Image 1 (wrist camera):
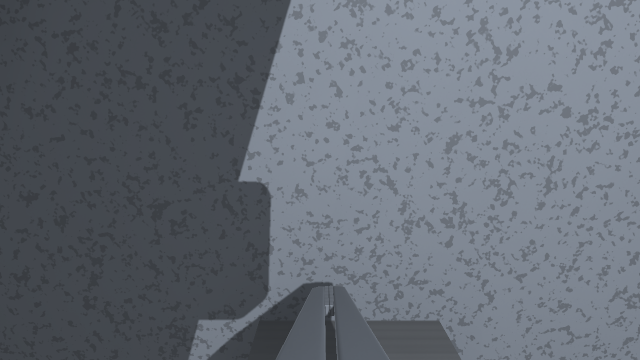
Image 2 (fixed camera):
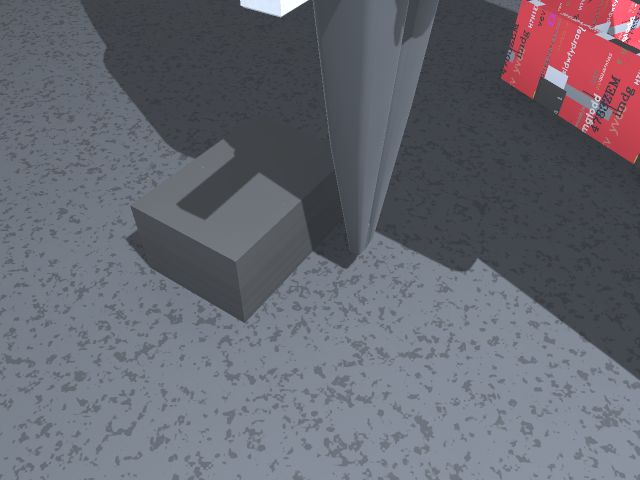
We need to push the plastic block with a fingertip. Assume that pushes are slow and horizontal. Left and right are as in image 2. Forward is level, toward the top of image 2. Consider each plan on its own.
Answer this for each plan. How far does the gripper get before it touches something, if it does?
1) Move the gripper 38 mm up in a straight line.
All the way
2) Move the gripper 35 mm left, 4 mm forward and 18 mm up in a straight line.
About 28 mm
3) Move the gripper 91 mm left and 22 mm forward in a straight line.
About 22 mm
